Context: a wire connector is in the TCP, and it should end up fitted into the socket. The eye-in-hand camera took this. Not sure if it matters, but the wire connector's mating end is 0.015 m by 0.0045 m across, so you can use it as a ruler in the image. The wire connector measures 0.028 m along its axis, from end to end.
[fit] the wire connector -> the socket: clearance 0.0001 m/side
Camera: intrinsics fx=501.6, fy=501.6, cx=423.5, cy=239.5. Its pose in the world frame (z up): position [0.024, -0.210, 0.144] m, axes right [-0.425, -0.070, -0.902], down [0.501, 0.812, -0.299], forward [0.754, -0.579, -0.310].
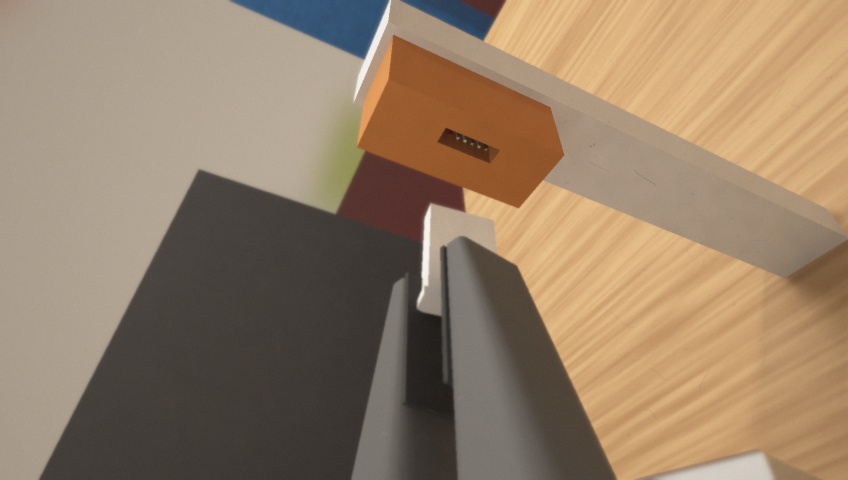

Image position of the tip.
[459, 218]
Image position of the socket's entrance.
[468, 146]
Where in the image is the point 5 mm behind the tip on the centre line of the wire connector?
[459, 232]
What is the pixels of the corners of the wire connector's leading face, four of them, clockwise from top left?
[430, 202], [493, 219], [486, 233], [424, 217]
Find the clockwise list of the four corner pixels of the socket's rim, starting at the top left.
[445, 127], [500, 150], [490, 163], [437, 142]
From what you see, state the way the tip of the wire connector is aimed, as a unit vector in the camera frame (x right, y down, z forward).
[0.03, -0.66, 0.75]
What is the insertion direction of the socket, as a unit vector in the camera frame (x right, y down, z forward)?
[0.01, -0.73, 0.68]
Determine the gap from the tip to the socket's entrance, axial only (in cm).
1.97
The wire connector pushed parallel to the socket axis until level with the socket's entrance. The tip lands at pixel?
[456, 163]
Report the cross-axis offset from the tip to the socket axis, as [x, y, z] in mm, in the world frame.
[-6.2, -0.9, -0.2]
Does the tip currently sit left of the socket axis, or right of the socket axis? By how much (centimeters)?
0.35 cm left
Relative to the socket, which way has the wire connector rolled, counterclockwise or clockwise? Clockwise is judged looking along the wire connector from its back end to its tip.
Counterclockwise
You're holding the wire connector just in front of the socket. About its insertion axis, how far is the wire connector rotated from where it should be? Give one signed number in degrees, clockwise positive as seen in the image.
-9°
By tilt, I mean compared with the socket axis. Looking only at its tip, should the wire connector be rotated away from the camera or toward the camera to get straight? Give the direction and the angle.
Toward the camera, 6°
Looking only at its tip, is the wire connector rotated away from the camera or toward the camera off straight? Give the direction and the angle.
Away from the camera, 6°
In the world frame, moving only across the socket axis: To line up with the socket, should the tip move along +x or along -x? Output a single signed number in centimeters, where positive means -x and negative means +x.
0.62
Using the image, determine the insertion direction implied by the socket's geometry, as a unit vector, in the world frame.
[0.14, -0.99, 0.00]
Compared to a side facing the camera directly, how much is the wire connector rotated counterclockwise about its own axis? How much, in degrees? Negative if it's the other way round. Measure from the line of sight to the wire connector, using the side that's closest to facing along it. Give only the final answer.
-21
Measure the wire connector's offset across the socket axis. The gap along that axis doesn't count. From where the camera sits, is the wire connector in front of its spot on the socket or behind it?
behind
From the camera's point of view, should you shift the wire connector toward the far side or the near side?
The near side
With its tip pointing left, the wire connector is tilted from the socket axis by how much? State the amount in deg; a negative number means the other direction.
-1
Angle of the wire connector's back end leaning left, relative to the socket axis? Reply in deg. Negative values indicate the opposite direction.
1
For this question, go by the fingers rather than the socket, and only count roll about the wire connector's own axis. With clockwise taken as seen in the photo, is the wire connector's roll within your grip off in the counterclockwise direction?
Yes
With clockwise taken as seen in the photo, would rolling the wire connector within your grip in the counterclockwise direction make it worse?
Yes
